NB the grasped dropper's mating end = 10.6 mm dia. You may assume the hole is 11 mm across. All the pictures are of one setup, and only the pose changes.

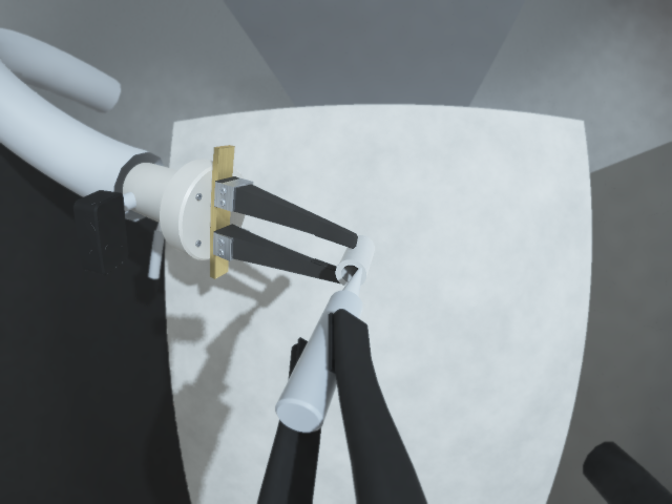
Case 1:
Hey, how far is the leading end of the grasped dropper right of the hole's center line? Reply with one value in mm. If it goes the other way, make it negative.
3.9

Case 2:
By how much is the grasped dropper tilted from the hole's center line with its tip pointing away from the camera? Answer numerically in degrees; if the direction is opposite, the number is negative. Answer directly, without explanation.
-1.8

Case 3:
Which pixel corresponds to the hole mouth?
[350, 274]

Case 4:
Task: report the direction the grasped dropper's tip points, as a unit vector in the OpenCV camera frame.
[0.24, -0.41, 0.88]

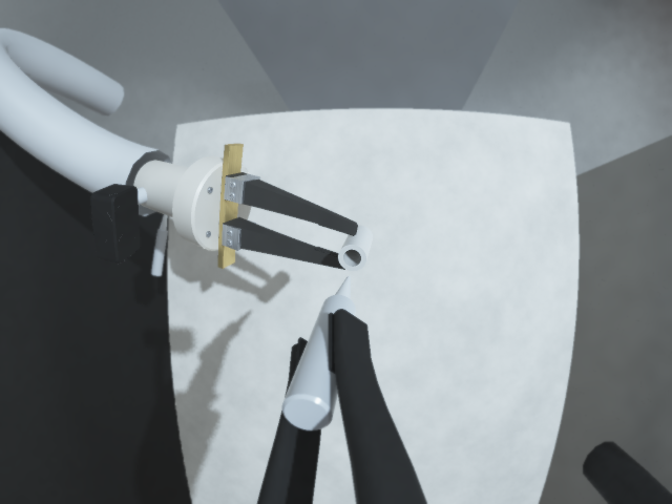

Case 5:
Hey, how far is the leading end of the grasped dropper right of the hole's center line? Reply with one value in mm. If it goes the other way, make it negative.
2.2

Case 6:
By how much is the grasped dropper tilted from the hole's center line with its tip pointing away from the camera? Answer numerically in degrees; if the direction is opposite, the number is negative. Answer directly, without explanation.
2.5

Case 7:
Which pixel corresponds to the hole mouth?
[352, 258]

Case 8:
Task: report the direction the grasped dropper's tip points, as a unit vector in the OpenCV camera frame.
[0.15, -0.35, 0.93]

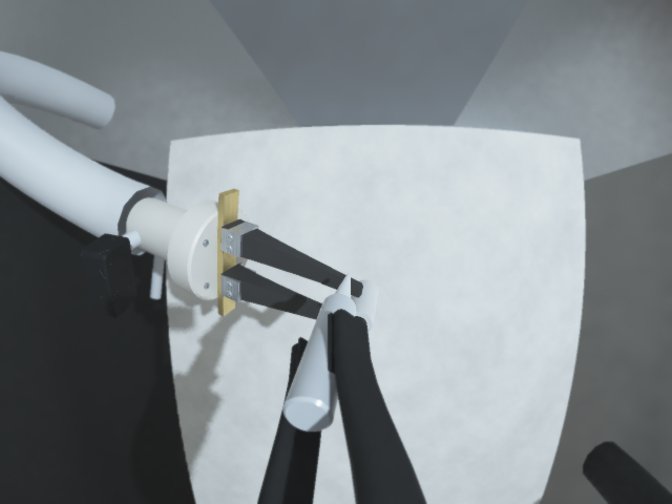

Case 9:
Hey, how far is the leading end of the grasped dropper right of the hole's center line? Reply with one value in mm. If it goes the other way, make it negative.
-12.4

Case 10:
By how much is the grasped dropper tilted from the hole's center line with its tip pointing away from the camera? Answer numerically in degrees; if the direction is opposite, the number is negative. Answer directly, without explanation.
3.0

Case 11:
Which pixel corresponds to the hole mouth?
[357, 323]

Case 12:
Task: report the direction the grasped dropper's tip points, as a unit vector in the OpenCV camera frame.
[0.15, -0.37, 0.92]

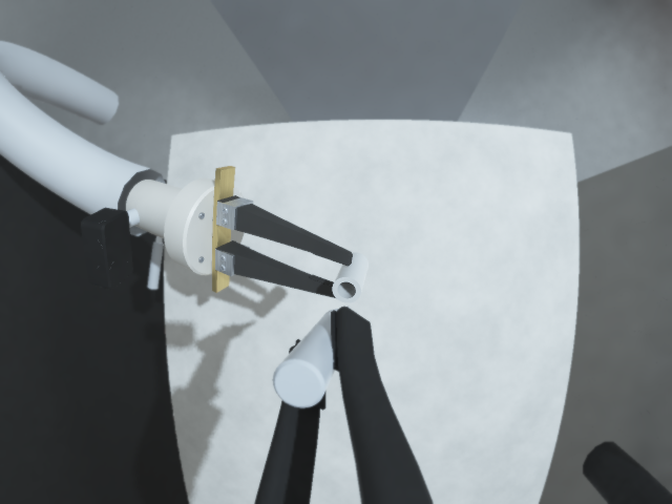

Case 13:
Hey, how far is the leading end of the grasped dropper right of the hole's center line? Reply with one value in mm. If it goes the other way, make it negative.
4.3

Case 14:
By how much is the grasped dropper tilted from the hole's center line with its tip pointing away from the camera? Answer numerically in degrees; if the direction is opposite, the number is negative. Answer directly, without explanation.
17.2

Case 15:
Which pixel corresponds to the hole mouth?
[346, 290]

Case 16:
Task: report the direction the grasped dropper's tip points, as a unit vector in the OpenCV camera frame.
[0.17, -0.08, 0.98]

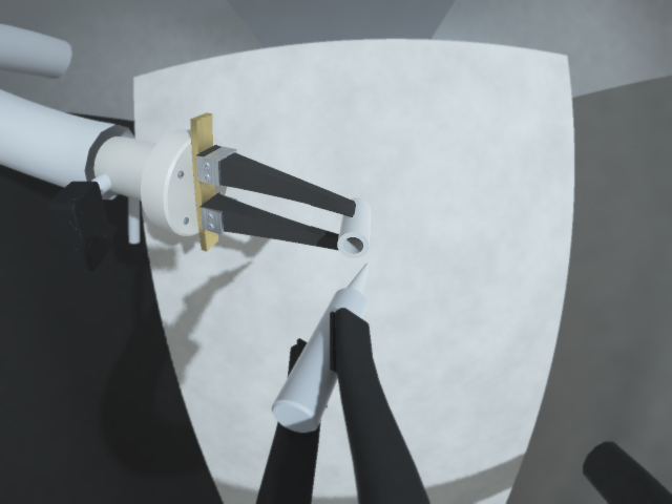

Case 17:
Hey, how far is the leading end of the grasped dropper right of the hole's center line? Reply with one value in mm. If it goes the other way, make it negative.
8.2

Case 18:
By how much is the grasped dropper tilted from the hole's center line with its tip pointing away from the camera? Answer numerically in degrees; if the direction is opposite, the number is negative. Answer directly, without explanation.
9.1

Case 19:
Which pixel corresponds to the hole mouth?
[353, 245]

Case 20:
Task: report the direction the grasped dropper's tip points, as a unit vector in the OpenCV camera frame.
[0.29, -0.44, 0.85]

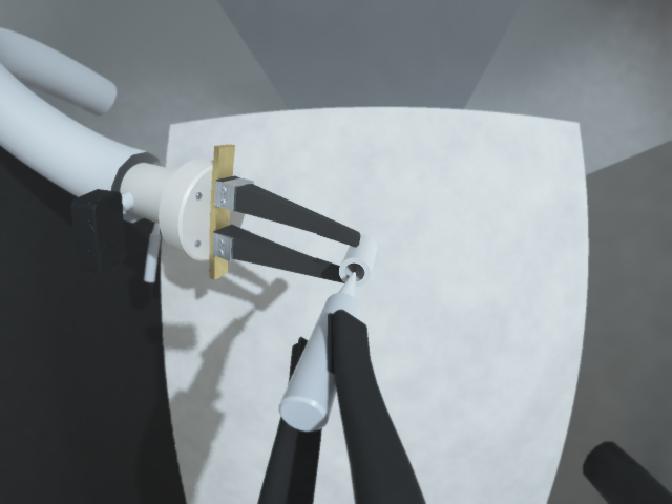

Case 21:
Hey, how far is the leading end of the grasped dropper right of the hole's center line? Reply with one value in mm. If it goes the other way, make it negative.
0.0

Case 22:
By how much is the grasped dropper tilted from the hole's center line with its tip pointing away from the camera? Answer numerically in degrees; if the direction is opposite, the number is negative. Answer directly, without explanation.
0.0

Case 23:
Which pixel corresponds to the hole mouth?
[354, 272]

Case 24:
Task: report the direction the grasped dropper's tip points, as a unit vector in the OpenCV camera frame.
[0.19, -0.38, 0.91]

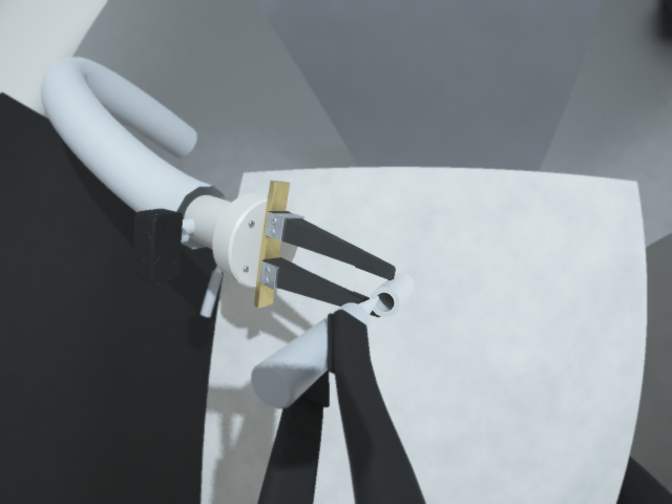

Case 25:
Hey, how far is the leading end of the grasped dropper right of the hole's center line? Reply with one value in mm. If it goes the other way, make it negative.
-3.1

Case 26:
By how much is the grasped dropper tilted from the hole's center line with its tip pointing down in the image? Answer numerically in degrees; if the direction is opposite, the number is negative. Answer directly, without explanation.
0.0

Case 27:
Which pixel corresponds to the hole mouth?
[384, 302]

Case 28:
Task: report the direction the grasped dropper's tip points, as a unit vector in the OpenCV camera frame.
[0.41, -0.16, 0.90]
